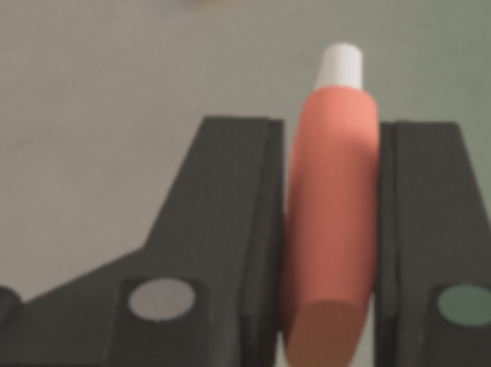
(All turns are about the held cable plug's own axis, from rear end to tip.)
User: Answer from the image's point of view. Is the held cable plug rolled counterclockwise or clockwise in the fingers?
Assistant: Clockwise

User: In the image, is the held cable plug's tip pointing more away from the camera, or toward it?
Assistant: Away

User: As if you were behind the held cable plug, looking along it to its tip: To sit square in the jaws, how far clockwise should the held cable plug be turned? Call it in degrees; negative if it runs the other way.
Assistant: -11

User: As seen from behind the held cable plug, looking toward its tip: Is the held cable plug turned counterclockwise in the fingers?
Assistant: No

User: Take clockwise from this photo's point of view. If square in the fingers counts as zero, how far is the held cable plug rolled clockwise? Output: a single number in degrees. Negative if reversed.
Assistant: 11
